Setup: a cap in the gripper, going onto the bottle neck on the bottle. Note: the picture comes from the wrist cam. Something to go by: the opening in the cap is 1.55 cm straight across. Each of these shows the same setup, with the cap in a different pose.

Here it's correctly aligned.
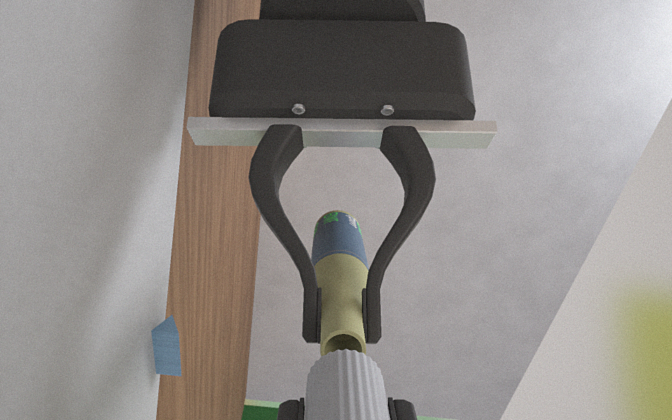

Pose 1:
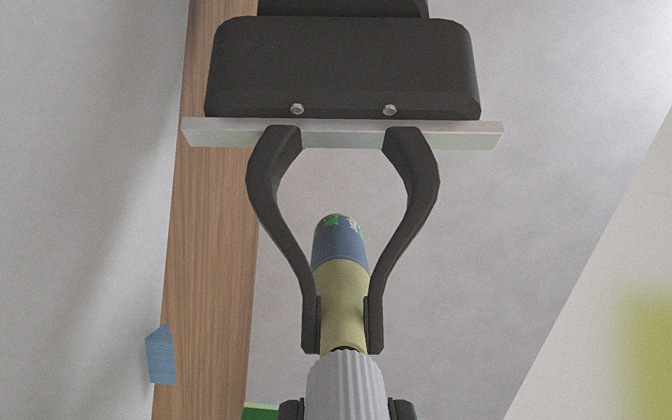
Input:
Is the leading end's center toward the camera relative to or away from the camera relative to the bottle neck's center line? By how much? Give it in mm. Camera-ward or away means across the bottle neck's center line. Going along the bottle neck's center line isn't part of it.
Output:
Away, 1 mm
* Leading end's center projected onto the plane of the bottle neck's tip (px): (343, 364)
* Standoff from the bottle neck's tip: 8 mm

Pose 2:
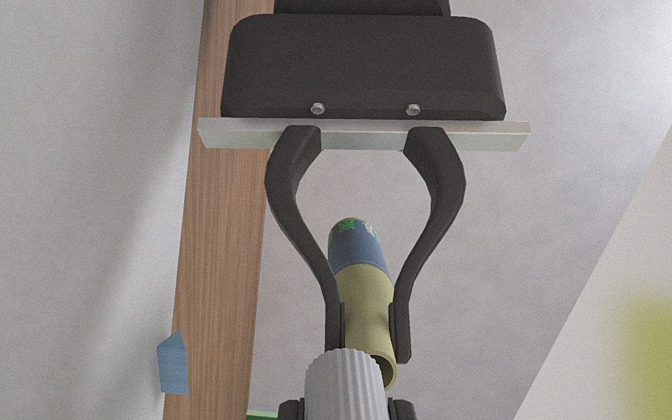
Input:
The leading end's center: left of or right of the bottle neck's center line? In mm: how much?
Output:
Left, 8 mm
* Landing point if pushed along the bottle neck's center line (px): (343, 374)
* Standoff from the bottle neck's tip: 2 mm

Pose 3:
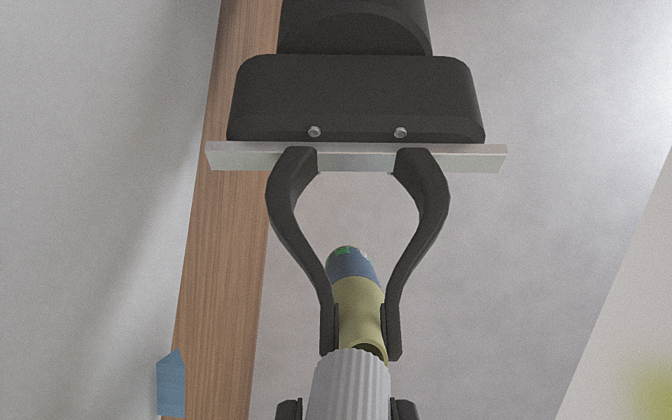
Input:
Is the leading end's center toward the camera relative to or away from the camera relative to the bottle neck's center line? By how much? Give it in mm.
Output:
0 mm
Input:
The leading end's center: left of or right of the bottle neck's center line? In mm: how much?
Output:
Left, 4 mm
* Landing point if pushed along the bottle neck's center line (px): (350, 364)
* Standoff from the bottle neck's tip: 8 mm

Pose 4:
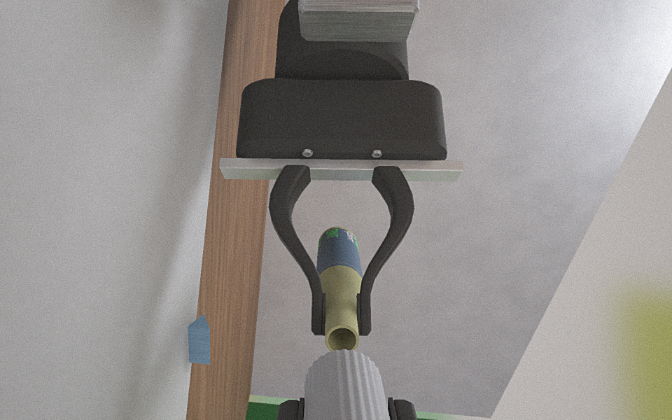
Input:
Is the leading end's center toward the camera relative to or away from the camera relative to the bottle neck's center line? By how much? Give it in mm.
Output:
Toward, 23 mm
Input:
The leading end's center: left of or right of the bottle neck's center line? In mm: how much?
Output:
0 mm
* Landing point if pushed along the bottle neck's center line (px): (338, 289)
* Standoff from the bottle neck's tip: 60 mm

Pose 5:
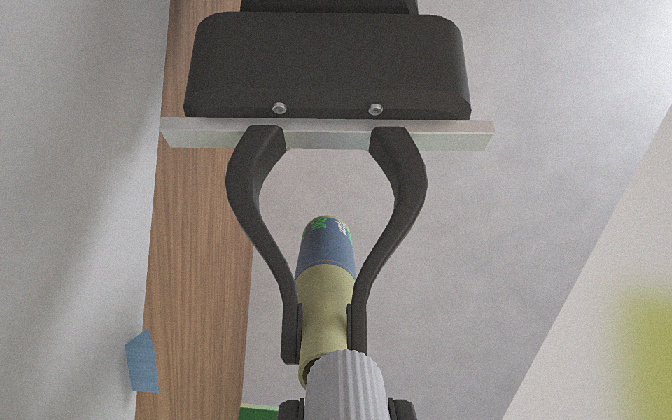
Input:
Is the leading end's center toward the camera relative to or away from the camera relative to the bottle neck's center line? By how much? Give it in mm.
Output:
Away, 1 mm
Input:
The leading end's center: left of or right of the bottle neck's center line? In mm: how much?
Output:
Right, 6 mm
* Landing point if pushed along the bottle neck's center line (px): (344, 378)
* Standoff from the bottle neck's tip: 2 mm

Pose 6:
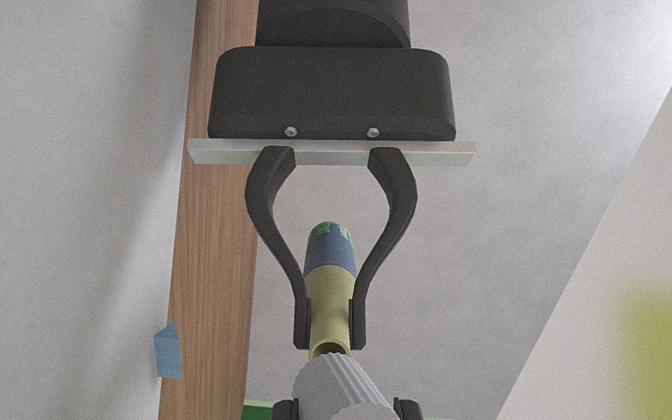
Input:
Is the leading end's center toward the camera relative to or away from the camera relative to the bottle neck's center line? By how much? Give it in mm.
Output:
Toward, 8 mm
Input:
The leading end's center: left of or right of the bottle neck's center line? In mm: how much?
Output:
0 mm
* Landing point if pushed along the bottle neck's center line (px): (329, 335)
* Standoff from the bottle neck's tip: 28 mm

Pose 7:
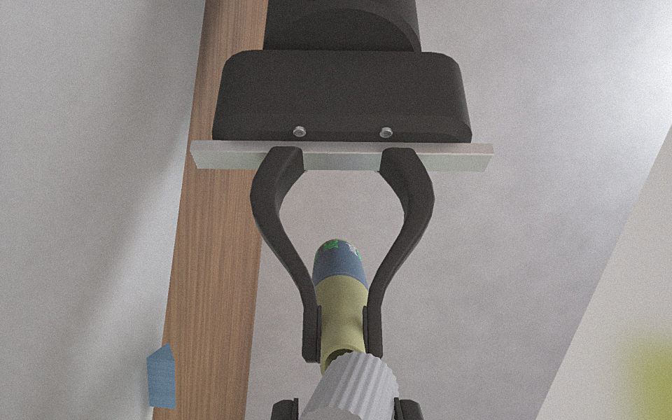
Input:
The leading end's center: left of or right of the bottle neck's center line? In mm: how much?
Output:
Right, 4 mm
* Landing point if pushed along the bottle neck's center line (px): (358, 366)
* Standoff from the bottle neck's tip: 12 mm
